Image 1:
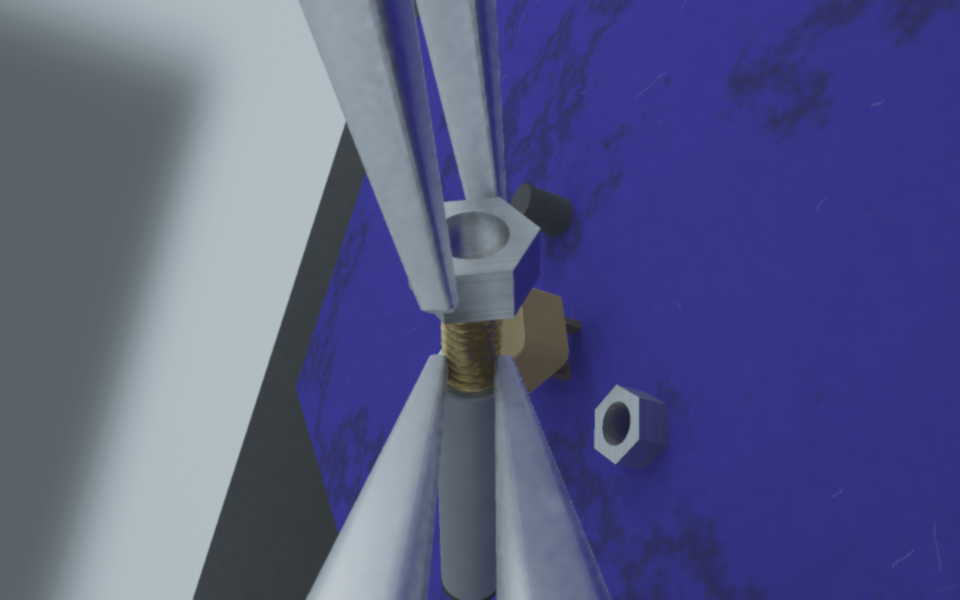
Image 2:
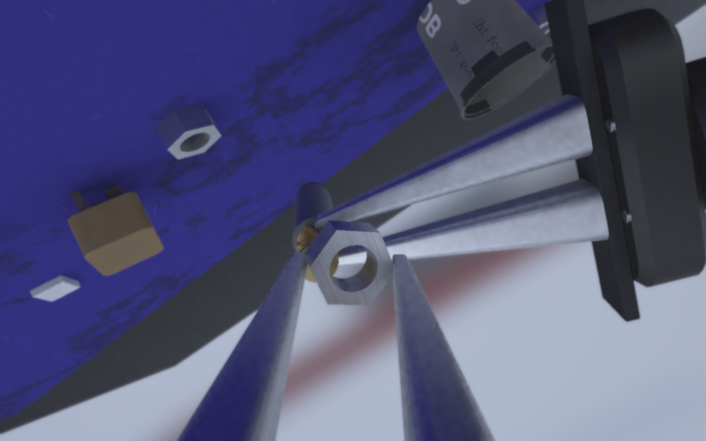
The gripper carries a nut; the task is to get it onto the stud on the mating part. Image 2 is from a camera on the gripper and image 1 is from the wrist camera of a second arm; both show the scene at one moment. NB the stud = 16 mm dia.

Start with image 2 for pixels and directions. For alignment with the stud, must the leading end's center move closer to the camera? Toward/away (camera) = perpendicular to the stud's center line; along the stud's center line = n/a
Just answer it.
No
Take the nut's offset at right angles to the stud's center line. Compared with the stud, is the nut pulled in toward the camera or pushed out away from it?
Pulled in
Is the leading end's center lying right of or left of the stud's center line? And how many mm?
9.9 mm right
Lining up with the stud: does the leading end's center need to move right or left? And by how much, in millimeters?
9.9 mm left
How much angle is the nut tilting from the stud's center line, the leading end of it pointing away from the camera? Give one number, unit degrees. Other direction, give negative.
-1.8
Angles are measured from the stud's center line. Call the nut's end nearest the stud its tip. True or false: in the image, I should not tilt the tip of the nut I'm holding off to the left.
True
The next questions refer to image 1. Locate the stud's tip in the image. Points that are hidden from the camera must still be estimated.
[472, 275]
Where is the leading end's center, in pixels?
[474, 282]
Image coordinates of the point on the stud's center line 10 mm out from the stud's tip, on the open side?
[472, 238]
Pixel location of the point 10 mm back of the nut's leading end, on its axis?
[472, 247]
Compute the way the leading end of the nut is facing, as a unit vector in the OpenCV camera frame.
[0.05, 0.73, 0.68]
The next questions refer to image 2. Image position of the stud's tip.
[317, 263]
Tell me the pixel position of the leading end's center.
[344, 256]
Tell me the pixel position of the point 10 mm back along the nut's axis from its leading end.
[351, 265]
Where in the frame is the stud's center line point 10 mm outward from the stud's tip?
[318, 272]
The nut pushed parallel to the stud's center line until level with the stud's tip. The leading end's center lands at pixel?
[343, 252]
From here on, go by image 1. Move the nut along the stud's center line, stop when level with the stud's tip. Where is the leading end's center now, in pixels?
[474, 299]
